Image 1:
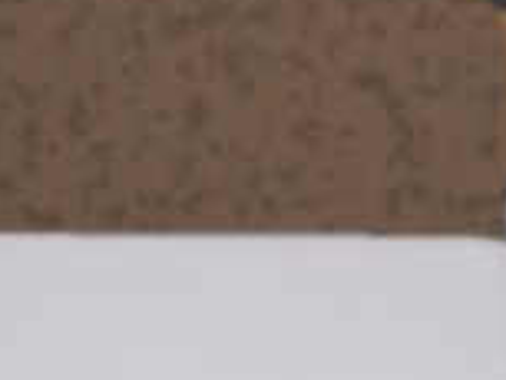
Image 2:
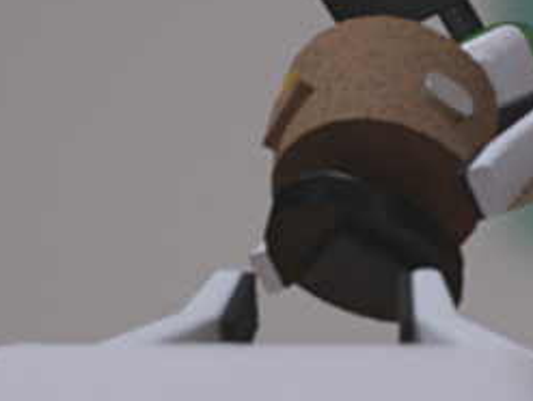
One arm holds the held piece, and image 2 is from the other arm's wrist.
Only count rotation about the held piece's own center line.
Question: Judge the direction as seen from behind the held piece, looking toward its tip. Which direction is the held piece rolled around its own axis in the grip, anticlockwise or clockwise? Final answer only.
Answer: clockwise
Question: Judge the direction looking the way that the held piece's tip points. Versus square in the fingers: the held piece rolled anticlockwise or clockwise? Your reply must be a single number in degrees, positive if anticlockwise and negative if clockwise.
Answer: -23.3
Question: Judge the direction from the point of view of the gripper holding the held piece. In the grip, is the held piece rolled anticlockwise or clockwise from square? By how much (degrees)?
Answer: 23.3 degrees clockwise
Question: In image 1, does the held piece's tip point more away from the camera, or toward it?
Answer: away
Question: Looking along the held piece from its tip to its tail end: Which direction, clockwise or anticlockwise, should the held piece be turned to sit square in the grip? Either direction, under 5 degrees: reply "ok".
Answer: clockwise
